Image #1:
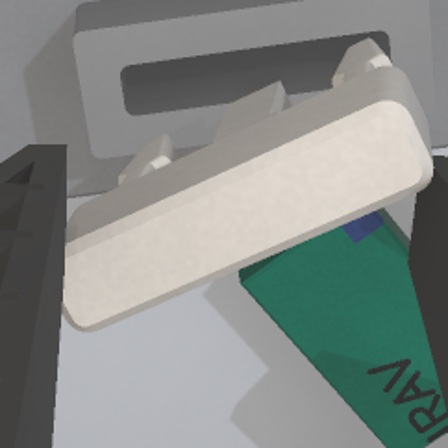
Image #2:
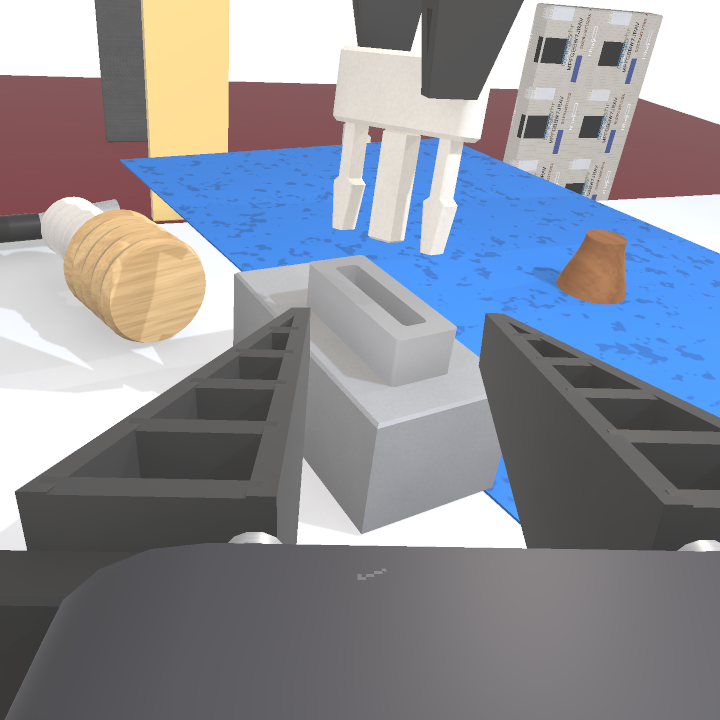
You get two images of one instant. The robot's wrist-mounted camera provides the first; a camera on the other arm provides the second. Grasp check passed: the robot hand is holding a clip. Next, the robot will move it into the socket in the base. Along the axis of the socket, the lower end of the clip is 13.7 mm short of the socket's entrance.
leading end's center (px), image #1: (265, 113)
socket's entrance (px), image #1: (256, 73)
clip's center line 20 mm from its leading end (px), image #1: (249, 161)
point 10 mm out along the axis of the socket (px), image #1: (263, 102)
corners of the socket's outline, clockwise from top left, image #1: (118, 66), (388, 29), (392, 80), (126, 117)
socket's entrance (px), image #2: (378, 293)
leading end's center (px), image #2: (385, 239)
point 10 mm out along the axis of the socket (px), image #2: (383, 254)
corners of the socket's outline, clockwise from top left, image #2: (334, 267), (356, 264), (428, 321), (404, 326)
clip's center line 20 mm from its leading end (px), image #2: (399, 151)
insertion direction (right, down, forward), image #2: [-0.11, 0.85, 0.52]
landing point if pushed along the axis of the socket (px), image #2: (378, 292)
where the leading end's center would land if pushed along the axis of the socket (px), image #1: (255, 73)

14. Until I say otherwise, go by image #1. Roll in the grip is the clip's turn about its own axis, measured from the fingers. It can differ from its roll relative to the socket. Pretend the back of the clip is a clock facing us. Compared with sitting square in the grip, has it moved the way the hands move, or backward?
It has moved backward, 30°.

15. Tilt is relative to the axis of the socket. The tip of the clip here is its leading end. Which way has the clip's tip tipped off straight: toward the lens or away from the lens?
Away from the lens, by 9°.

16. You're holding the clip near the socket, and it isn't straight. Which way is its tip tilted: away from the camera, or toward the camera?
away

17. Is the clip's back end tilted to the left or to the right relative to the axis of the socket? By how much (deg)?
left, 8 deg

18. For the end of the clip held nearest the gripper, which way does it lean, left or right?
left

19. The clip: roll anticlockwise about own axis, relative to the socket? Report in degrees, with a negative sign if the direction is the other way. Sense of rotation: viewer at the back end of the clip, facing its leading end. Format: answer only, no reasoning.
20

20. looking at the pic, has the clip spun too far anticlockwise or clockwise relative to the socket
anticlockwise

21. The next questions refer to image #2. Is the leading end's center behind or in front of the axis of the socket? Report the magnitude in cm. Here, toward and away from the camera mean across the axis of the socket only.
0.00 cm
